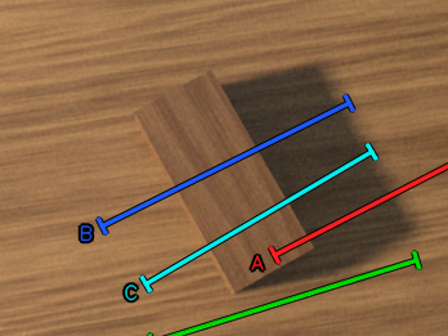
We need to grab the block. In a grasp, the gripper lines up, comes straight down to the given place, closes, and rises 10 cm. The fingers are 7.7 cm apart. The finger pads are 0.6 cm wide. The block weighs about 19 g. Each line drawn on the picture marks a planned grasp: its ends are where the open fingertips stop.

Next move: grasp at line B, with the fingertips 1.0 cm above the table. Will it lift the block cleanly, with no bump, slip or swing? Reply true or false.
true
